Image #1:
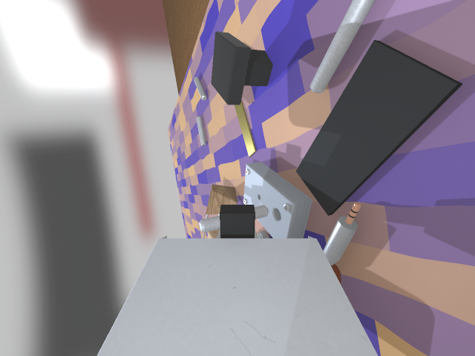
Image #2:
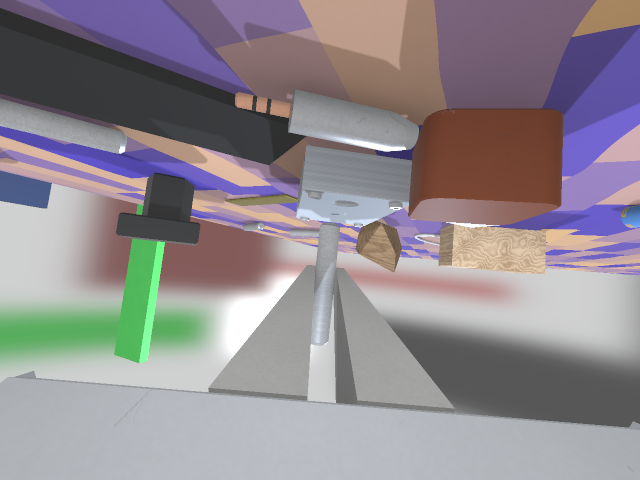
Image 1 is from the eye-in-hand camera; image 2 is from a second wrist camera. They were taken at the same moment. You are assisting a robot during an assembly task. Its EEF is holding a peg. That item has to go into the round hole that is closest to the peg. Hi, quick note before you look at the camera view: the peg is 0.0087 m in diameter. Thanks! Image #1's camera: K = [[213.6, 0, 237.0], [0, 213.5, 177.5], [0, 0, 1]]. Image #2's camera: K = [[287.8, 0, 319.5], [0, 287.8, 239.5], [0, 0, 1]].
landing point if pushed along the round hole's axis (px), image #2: (332, 203)
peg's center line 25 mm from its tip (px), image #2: (324, 281)
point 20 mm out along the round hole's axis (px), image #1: (254, 221)
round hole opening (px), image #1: (276, 214)
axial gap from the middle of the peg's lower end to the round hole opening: 9.0 mm
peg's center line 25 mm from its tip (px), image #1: (236, 217)
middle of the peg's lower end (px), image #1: (266, 210)
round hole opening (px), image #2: (345, 203)
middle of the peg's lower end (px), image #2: (330, 223)
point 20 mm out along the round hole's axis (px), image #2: (341, 250)
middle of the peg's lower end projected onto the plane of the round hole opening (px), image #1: (276, 207)
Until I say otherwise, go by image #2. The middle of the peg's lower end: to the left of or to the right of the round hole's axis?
left
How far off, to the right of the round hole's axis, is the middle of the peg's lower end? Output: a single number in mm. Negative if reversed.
-5.6
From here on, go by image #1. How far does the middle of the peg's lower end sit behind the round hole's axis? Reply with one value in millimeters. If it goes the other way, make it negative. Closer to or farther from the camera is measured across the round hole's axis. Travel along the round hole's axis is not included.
-2.4
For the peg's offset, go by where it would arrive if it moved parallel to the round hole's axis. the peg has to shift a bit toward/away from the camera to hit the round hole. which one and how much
away, 2.4 mm
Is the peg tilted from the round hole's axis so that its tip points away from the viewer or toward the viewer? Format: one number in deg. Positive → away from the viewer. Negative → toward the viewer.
0
